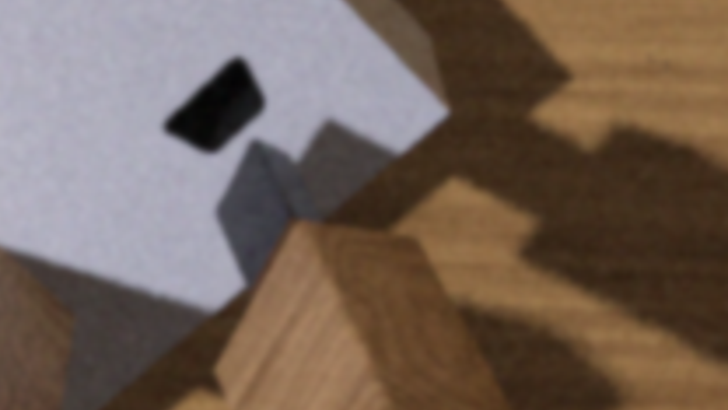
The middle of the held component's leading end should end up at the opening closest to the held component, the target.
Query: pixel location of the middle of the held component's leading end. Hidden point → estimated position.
(254, 178)
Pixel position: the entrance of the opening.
(219, 110)
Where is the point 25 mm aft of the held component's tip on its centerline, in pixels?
(347, 377)
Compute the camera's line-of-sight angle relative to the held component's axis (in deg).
43°
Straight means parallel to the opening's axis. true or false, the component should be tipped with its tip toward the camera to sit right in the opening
false
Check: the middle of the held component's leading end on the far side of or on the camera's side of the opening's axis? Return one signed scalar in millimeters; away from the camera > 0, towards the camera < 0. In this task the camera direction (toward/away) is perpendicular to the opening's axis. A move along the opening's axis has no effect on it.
3.2
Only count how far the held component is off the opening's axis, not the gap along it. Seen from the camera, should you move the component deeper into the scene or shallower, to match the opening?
Shallower
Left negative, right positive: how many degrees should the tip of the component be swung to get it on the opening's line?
16°
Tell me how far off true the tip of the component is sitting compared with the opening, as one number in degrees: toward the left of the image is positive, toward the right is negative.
16°
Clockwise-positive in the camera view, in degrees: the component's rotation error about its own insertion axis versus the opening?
-25°
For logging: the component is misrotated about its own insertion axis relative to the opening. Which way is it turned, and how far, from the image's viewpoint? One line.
counterclockwise 25 degrees
